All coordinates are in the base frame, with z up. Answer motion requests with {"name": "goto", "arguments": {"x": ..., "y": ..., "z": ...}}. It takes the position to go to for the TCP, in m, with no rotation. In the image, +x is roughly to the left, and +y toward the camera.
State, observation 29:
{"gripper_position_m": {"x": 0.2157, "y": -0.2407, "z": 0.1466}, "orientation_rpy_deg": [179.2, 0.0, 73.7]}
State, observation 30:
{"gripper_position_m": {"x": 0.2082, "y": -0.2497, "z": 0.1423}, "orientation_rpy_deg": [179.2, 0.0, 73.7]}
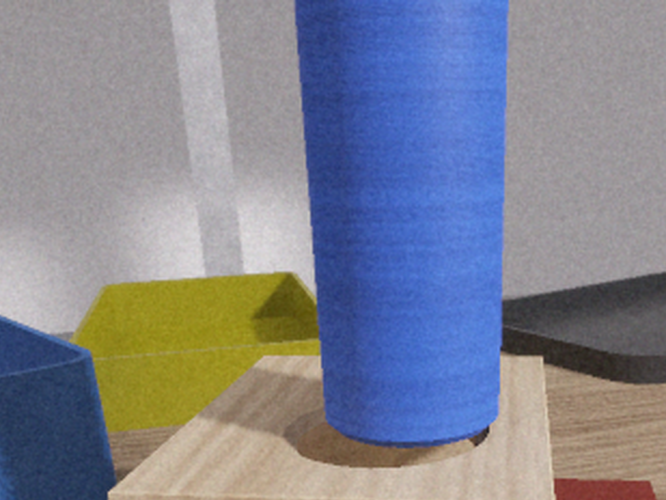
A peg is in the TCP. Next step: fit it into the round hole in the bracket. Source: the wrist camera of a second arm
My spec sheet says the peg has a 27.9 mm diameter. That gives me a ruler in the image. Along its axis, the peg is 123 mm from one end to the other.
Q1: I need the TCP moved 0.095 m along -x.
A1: {"name": "goto", "arguments": {"x": 0.1132, "y": -0.2497, "z": 0.1423}}
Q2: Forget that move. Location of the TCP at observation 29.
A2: {"x": 0.2157, "y": -0.2407, "z": 0.1466}
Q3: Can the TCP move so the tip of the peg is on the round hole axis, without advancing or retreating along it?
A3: {"name": "goto", "arguments": {"x": 0.2124, "y": -0.2509, "z": 0.1423}}
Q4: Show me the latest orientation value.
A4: [179.2, 0.0, 73.7]
